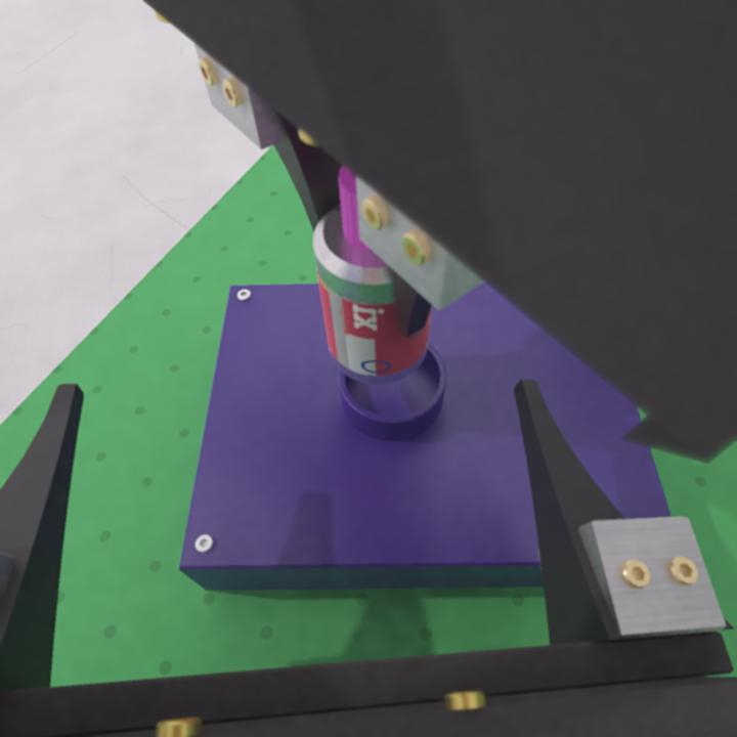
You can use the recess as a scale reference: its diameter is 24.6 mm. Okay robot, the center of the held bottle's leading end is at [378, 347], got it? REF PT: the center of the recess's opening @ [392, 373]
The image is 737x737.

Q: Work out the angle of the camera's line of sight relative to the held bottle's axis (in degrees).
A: 35.5
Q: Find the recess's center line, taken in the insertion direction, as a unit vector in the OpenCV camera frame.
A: [0.03, 0.55, 0.84]
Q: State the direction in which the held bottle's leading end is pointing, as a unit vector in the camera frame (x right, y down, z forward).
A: [0.03, 0.55, 0.84]
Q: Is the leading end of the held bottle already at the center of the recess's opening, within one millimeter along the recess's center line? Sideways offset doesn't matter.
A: no
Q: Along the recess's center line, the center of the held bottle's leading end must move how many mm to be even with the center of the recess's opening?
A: 9.9 mm
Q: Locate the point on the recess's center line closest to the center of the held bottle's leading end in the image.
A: [392, 351]
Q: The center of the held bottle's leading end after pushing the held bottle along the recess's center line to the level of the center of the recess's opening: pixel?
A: [378, 369]
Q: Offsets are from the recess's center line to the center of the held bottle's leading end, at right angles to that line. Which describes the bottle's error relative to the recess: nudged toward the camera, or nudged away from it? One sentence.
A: It's nudged away from the camera.
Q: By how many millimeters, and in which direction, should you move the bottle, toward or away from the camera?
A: 1.3 mm toward the camera
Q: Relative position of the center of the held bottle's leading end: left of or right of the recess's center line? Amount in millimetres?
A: 3.4 mm left
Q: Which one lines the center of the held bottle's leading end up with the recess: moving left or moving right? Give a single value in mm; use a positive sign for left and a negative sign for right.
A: -3.4
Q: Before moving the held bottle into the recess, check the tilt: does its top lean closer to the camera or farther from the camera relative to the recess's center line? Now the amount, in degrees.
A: 0.0 degrees
